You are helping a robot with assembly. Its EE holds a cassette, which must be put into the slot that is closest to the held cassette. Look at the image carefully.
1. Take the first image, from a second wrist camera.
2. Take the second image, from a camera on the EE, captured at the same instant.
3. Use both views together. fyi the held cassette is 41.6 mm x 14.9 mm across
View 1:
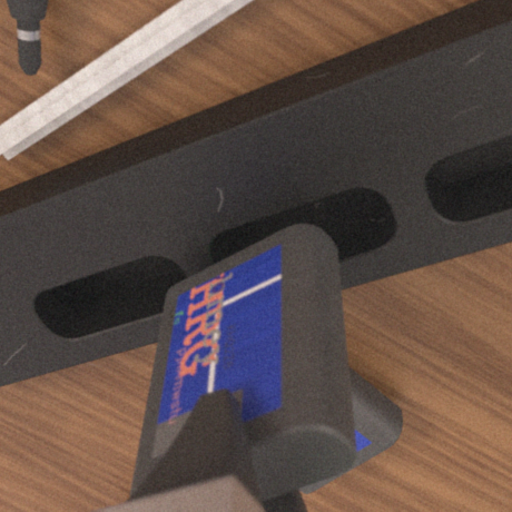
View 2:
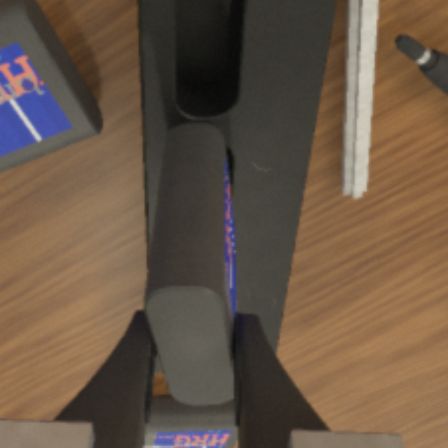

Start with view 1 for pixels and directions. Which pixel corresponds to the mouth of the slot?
(299, 241)
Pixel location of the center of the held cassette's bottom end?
(249, 276)
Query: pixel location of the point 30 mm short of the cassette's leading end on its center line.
(243, 387)
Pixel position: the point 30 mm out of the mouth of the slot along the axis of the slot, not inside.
(284, 330)
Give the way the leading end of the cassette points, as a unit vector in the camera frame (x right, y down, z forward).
[0.02, -0.62, 0.79]
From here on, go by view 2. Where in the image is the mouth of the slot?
(202, 204)
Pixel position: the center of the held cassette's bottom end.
(201, 184)
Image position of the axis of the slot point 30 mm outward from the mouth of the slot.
(218, 285)
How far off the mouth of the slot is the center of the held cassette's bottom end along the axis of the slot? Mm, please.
6 mm
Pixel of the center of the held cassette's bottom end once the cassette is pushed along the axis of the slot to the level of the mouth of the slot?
(199, 170)
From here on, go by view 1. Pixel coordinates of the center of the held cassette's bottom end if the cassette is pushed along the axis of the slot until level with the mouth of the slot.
(253, 261)
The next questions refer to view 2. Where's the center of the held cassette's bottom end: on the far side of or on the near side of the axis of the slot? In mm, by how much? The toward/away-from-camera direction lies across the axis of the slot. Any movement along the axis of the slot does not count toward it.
near side, 12 mm
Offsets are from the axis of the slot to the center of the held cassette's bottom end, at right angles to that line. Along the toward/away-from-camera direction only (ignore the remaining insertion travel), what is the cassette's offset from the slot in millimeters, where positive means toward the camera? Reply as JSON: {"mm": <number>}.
{"mm": 12}
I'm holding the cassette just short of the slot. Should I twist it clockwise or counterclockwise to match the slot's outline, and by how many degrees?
Clockwise, 9 degrees.
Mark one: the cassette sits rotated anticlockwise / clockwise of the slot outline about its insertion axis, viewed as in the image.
anticlockwise
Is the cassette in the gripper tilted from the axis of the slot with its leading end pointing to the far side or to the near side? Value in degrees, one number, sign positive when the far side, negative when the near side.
-1
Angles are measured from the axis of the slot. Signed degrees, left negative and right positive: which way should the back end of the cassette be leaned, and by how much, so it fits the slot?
+9°
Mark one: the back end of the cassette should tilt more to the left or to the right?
right
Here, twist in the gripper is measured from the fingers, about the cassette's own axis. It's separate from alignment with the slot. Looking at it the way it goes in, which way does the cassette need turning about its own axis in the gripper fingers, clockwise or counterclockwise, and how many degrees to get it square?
9° clockwise
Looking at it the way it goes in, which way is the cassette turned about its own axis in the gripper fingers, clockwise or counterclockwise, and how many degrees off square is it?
9° counterclockwise
